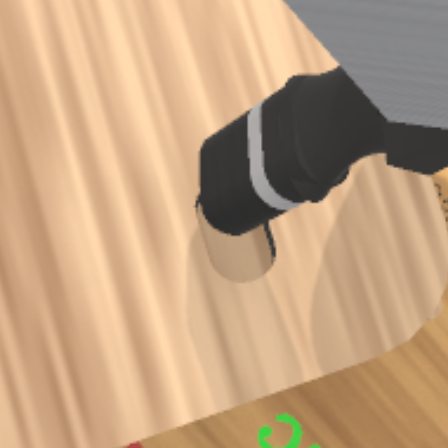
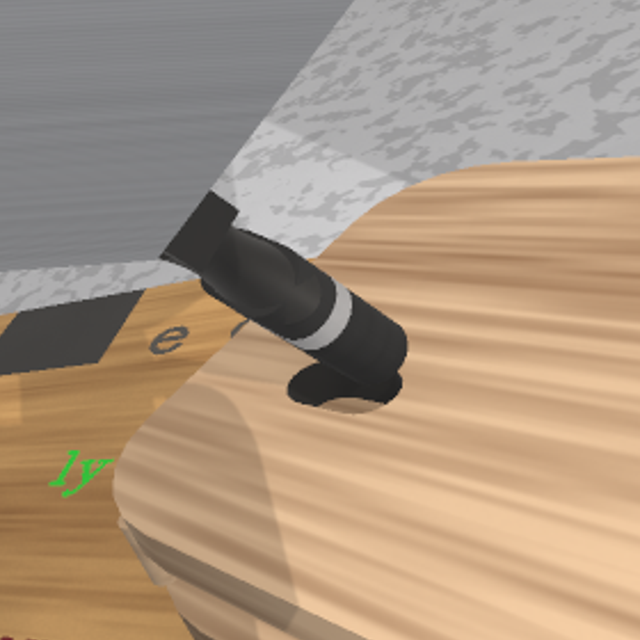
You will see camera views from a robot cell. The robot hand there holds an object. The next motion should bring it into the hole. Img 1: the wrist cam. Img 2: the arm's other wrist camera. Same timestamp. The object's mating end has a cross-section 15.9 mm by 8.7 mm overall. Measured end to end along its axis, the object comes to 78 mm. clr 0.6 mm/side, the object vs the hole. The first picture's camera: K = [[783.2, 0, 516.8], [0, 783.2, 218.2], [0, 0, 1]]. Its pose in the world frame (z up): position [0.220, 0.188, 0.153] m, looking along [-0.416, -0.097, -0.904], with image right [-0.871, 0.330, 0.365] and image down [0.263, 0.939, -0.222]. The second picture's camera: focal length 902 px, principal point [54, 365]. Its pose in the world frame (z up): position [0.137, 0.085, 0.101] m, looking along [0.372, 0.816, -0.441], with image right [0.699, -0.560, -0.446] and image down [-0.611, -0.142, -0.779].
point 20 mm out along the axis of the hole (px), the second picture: [294, 263]
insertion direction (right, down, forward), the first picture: [-0.36, 0.22, 0.90]
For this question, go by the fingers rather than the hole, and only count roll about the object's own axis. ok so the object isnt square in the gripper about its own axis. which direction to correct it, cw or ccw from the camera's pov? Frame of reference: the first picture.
cw
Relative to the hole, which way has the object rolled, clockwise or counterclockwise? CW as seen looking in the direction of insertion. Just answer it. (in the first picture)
clockwise
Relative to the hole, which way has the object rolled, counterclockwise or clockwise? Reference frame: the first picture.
clockwise
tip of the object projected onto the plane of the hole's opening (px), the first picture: [224, 198]
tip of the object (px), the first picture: [225, 185]
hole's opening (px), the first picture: [236, 229]
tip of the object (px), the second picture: [357, 343]
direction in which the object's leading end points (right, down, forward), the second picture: [0.75, 0.35, 0.56]
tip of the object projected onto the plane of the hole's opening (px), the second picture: [375, 390]
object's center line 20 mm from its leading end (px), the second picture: [260, 280]
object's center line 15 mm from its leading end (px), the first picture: [287, 149]
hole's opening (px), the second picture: [342, 385]
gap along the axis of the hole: 7.8 mm
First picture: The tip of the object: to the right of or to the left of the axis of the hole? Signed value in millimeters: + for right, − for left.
-2.1
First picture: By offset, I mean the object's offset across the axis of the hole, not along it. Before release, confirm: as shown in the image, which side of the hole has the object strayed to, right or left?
Left
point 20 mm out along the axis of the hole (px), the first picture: [242, 197]
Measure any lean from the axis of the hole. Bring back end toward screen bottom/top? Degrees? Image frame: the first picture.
Toward screen bottom, 10°
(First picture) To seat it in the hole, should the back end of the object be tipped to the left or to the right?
left
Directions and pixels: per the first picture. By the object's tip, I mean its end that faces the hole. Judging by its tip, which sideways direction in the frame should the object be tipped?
Right
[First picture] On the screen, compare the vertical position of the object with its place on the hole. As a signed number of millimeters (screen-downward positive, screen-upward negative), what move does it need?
+4.7 mm
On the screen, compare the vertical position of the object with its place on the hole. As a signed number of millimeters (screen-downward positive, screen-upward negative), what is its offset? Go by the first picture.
-4.7 mm
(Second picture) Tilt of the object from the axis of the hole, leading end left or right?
right
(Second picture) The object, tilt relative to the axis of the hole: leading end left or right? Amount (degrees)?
right, 23°
